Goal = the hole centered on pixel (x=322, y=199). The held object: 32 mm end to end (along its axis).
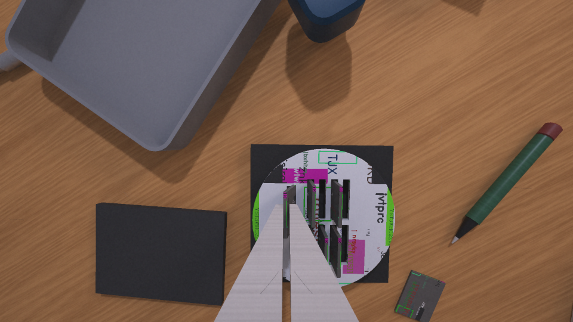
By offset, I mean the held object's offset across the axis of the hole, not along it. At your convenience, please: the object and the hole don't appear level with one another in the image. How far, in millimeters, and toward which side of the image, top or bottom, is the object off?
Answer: Toward the bottom, 2.0 mm

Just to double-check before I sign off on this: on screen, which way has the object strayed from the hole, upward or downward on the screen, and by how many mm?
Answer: Downward, 2.0 mm

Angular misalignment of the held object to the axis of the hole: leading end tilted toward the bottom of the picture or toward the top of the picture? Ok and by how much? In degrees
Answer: Down, 2.6°

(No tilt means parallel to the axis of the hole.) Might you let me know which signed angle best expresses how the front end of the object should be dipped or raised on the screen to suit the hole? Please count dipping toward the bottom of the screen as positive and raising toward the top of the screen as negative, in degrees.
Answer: -2.6°

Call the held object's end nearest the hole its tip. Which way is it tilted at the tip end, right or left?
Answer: right

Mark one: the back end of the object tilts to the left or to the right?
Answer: left

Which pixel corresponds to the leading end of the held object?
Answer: (294, 203)

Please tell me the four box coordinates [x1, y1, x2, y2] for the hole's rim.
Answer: [318, 179, 326, 220]

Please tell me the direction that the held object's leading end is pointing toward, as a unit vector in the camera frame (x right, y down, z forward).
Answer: [0.18, -0.02, 0.98]

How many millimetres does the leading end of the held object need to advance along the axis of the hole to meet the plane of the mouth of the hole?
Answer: Unclear from nearly end-on: probably 0 to 12 mm. A side view would help.

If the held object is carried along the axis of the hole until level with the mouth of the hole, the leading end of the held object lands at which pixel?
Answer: (294, 202)

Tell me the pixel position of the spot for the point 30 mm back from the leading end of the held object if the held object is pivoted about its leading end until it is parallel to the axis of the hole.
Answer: (296, 217)
